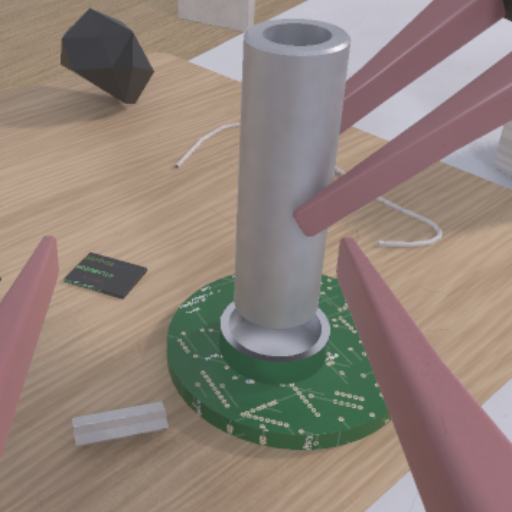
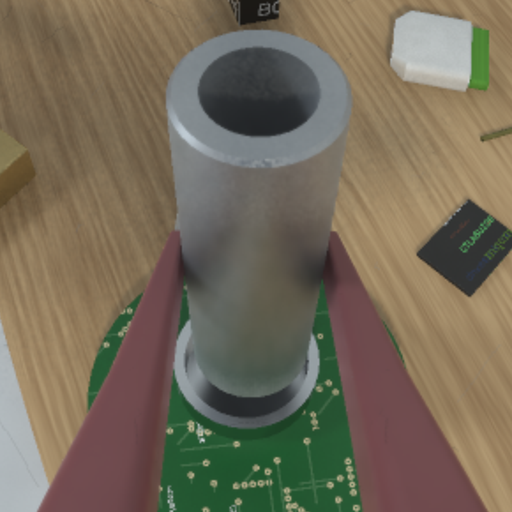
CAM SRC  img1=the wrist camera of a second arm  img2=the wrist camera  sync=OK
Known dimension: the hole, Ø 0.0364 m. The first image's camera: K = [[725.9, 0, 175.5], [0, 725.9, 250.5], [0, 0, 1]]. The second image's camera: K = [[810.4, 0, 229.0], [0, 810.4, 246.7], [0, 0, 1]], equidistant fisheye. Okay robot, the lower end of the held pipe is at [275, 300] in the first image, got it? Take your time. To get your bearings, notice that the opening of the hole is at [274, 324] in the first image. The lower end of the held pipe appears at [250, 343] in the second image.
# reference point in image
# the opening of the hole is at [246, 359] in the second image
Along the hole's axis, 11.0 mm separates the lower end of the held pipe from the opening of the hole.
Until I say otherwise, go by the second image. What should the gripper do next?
It's lined up and straight, so push it straight in.
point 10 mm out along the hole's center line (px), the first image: [276, 304]
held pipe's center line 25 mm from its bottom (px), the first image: [279, 247]
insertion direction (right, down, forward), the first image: [0.01, 0.82, 0.57]
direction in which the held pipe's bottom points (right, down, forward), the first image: [0.02, 0.82, 0.57]
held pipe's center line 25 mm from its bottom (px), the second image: [252, 302]
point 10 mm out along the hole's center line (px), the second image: [247, 345]
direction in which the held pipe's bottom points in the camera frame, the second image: [0.01, 0.52, 0.85]
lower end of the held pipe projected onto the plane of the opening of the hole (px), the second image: [250, 359]
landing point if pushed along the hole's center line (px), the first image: [273, 322]
